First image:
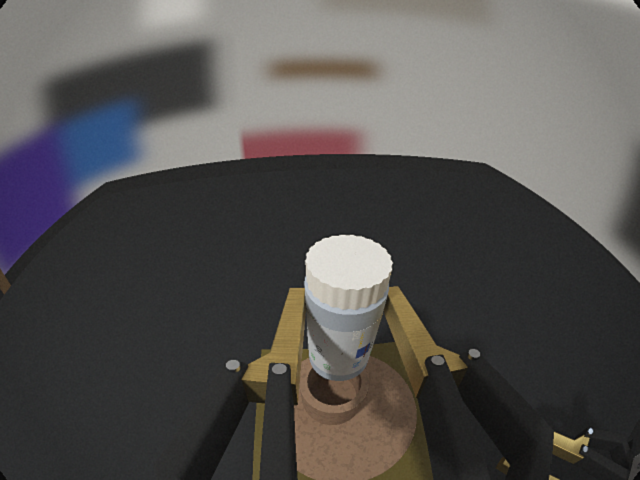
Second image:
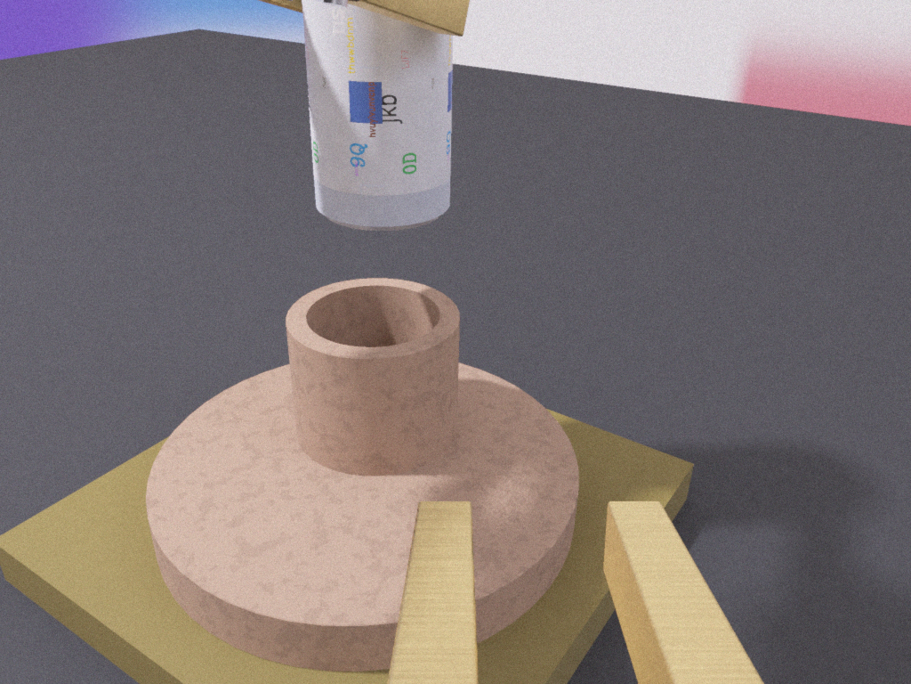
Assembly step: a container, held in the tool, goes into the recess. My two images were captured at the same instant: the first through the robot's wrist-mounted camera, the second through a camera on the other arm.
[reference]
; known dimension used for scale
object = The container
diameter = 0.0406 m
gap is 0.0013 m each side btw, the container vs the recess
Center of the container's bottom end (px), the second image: [383, 208]
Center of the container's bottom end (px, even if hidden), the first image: [338, 356]
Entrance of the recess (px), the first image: [334, 380]
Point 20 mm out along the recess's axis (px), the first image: [335, 370]
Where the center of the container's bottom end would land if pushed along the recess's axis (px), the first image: [336, 376]
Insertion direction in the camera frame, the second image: [-0.02, 0.87, 0.49]
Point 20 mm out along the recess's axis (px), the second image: [371, 257]
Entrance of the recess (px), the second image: [373, 314]
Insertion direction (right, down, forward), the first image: [0.00, 0.83, 0.56]
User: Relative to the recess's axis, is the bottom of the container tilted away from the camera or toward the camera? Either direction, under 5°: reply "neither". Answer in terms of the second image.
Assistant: neither
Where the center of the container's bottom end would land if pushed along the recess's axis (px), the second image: [385, 310]
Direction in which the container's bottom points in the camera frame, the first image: [0.00, 0.83, 0.56]
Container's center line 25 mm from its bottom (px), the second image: [381, 126]
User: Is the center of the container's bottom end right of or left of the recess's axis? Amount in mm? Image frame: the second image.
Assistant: 4 mm right
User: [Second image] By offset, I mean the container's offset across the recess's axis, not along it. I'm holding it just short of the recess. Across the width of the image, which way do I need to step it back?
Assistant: To the left.
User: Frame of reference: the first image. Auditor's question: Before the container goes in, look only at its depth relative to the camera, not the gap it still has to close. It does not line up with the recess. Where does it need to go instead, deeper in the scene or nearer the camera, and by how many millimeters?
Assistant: Nearer the camera, 4 mm
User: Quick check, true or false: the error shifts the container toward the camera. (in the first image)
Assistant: False
